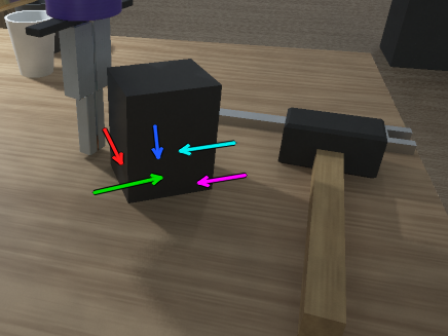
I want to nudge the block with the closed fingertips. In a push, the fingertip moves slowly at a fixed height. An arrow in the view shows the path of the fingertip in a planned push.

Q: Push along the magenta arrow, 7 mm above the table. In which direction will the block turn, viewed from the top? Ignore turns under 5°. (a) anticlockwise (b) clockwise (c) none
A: b
